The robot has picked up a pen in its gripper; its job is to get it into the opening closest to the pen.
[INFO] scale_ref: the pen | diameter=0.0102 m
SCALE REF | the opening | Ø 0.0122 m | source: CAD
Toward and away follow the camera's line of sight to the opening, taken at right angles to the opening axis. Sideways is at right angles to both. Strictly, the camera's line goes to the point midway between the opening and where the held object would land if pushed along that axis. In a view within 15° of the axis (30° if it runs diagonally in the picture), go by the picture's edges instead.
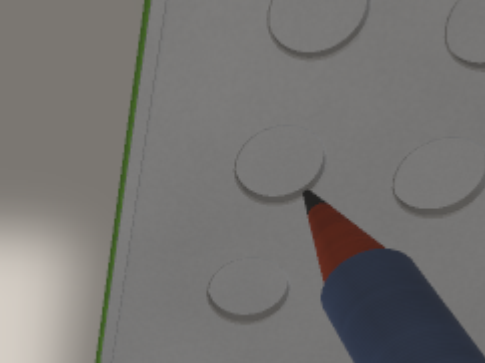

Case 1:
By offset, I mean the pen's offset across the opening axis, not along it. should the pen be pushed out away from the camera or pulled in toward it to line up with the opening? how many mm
pushed out away from the camera, 3.9 mm

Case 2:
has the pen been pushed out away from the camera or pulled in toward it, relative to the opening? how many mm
pulled in toward the camera, 3.9 mm

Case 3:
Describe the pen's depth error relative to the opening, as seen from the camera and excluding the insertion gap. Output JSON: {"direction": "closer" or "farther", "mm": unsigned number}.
{"direction": "closer", "mm": 3.9}

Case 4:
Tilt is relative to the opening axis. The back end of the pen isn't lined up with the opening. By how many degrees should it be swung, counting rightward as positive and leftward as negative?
-9°

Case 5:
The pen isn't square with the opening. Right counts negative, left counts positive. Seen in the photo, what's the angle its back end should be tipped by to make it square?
9°

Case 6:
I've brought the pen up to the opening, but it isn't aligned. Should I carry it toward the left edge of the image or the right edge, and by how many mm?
The left edge, 2.3 mm
